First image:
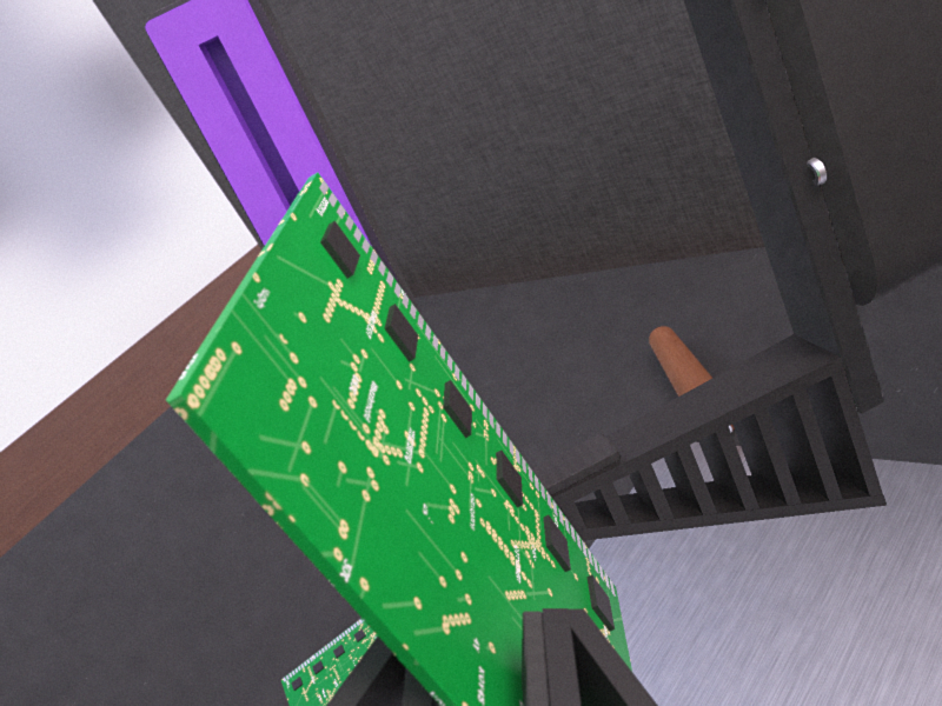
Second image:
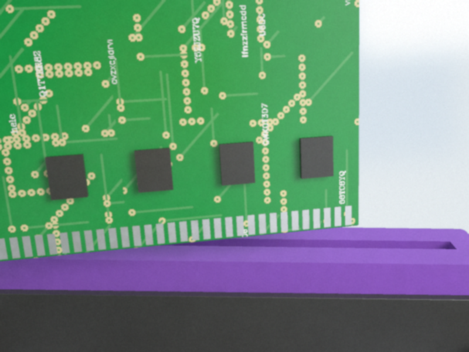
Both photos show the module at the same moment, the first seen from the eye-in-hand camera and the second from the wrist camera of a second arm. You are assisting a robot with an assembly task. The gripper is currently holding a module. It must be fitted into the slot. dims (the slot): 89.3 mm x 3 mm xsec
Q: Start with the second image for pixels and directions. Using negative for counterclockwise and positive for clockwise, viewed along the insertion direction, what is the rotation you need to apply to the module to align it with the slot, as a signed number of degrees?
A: +8°
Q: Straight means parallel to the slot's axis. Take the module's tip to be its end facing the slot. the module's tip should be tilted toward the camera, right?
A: no
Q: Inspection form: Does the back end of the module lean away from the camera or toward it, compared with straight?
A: The back end leans 11° away from the camera.
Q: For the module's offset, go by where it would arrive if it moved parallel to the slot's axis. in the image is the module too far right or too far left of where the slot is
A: too far left
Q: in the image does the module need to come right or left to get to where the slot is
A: right
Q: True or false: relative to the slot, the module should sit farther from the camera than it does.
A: True
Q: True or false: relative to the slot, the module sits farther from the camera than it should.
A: False
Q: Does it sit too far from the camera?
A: No.
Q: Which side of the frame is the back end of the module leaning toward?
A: Left
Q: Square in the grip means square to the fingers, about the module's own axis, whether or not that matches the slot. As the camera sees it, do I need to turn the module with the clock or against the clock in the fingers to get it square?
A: with
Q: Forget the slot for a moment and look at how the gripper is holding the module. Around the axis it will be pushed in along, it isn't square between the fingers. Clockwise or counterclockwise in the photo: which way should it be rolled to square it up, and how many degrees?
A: clockwise, 31 degrees
